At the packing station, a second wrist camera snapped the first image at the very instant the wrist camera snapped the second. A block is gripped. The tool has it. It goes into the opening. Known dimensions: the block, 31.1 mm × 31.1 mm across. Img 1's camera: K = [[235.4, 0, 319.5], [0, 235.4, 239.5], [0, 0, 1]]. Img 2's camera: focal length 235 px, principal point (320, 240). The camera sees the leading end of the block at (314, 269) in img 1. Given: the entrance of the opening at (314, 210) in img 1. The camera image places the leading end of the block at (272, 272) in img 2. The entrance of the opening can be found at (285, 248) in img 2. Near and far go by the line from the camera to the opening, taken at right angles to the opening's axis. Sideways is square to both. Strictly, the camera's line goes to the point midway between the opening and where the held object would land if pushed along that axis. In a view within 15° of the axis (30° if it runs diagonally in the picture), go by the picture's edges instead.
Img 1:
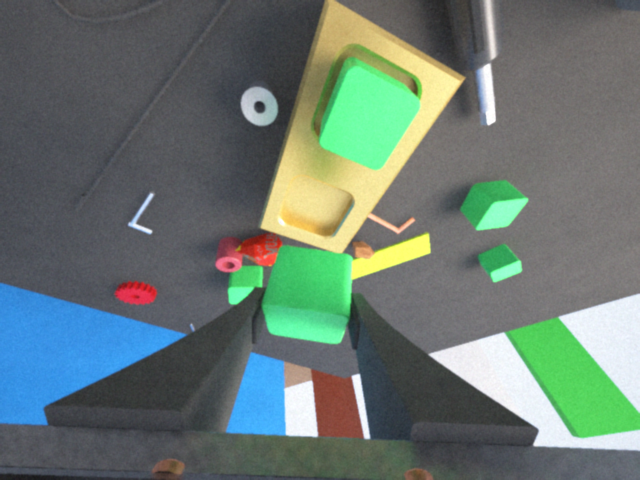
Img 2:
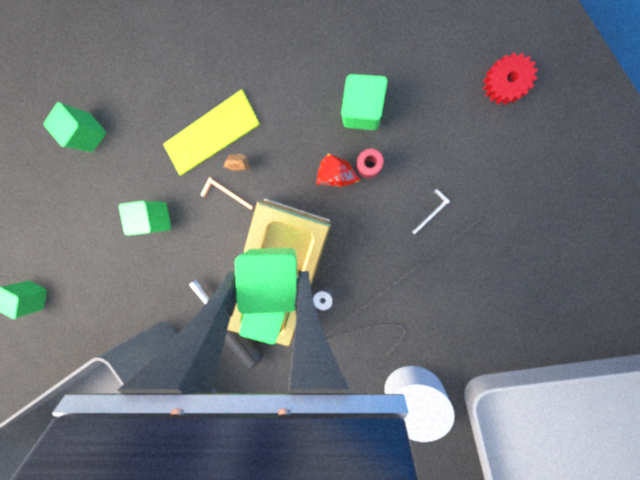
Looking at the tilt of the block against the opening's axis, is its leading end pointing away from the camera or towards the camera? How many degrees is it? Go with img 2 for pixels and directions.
away, 7°
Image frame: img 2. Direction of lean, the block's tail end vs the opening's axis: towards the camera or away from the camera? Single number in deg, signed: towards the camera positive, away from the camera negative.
+7
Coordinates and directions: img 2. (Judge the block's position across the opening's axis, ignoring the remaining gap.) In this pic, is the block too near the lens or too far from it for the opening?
Too far
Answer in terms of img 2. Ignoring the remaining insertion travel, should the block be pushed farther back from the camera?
No.
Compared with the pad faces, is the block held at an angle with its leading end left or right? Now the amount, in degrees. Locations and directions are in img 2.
left, 6°
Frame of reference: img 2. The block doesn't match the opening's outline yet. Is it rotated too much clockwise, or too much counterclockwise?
It's rotated too much counterclockwise.
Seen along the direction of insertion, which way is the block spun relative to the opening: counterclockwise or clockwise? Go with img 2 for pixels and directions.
It's spun counterclockwise.
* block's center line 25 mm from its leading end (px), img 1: (304, 323)
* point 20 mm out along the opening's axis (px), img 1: (312, 232)
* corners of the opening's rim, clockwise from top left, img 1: (295, 173), (357, 197), (330, 240), (277, 222)
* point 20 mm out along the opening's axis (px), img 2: (282, 255)
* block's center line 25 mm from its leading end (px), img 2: (267, 283)
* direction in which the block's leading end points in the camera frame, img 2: [-0.10, -0.10, 0.99]
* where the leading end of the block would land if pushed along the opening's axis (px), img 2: (282, 252)
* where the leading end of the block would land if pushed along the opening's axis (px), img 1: (320, 206)
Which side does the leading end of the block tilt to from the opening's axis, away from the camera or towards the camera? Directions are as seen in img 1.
towards
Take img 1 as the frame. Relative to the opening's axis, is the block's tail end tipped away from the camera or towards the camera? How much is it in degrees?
away, 6°
